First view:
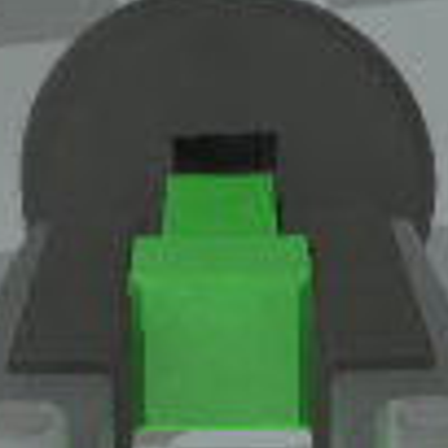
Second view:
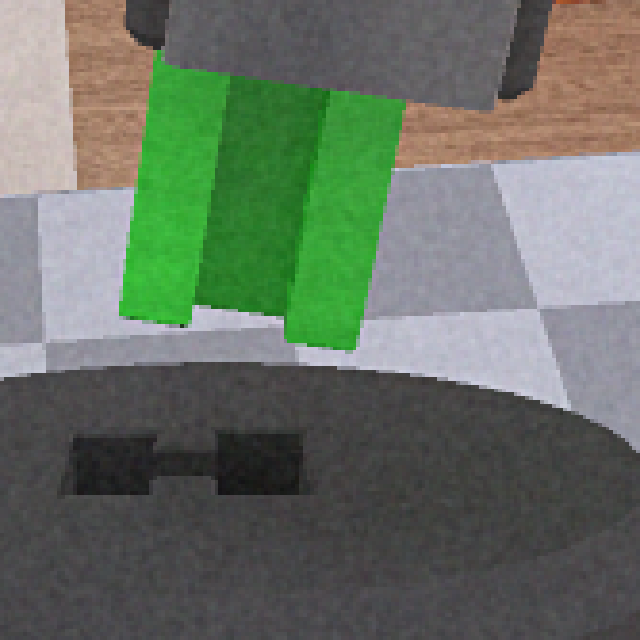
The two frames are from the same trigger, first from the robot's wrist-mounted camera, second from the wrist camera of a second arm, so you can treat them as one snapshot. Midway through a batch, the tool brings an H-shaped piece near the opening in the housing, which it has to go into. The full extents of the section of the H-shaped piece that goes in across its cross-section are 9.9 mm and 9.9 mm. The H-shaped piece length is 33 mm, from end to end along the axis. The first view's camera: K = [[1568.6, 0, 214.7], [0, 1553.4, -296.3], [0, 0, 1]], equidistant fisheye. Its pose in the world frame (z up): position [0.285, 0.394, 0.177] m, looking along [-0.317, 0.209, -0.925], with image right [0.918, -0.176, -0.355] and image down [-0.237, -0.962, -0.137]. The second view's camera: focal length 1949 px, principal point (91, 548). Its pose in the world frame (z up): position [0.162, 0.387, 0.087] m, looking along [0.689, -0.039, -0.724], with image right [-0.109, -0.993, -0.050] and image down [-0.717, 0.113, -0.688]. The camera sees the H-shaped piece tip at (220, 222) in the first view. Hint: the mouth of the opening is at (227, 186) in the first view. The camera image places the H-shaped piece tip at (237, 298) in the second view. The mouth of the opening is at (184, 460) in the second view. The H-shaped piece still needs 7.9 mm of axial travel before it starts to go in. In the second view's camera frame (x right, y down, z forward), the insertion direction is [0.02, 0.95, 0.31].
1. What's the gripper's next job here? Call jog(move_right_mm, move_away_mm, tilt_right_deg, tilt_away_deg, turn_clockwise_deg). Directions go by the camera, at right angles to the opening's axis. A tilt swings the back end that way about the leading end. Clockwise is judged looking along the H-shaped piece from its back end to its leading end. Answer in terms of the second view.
jog(-2.4, 1.9, -9, 8, -1)
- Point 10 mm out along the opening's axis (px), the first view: (242, 201)
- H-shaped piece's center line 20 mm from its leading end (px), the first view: (220, 297)
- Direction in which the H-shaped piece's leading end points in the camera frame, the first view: [0.00, 0.00, 1.00]
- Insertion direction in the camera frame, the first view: [-0.13, 0.16, 0.98]
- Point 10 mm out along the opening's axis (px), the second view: (183, 242)
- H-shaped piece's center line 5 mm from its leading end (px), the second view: (257, 187)
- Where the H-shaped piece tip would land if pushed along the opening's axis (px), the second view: (237, 471)
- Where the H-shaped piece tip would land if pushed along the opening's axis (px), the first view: (209, 209)

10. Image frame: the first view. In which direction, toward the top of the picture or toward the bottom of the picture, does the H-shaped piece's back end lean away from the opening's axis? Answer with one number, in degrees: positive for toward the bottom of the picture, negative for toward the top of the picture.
9
